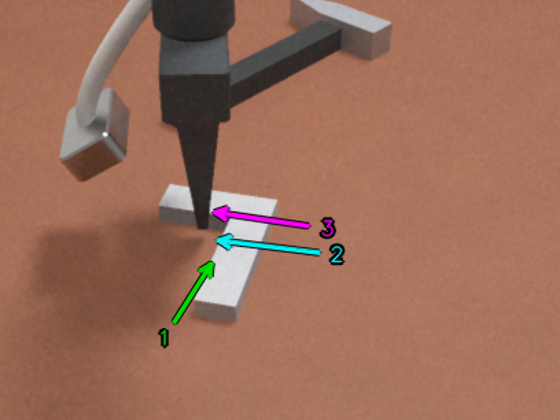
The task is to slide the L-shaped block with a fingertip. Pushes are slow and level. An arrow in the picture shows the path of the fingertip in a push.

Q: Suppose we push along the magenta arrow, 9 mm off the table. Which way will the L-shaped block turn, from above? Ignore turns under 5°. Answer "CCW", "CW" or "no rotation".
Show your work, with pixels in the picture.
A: The push goes from [307, 225] to [215, 212].
In the picture, it goes mostly left.
The center of mass is at [225, 238].
The push's line passes above the center of mass.
Pushing left, above the center of mass, turns it counterclockwise.
Answer: CCW
